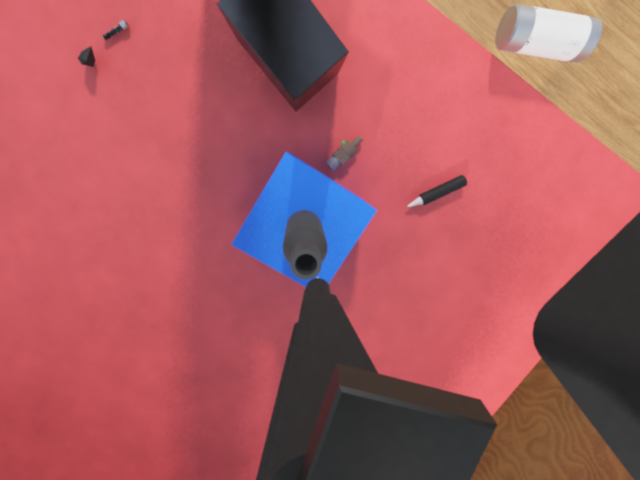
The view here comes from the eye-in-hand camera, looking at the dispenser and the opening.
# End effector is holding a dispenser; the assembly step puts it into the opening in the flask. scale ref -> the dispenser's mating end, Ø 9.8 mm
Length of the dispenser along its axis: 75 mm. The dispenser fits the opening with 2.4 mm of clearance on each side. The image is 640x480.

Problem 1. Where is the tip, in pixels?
(317,278)

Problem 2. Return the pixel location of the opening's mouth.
(306,264)

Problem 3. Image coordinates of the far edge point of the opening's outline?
(307,275)

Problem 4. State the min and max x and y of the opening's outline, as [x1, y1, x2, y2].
[295, 254, 317, 275]

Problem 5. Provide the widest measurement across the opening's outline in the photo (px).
22

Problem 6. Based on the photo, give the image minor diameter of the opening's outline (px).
21

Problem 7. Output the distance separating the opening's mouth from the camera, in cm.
23.7 cm

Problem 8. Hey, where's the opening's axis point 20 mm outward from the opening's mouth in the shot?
(306,274)

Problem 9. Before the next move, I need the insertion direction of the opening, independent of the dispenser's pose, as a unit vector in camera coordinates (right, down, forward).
[-0.05, -0.24, 0.97]

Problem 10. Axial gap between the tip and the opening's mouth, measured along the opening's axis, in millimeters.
9 mm

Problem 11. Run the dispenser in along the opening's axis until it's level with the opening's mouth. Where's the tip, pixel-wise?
(316,273)

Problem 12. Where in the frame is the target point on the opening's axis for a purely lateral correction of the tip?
(306,269)

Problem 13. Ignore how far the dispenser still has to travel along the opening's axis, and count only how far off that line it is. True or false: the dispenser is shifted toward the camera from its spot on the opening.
False

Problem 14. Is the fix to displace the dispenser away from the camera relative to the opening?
No
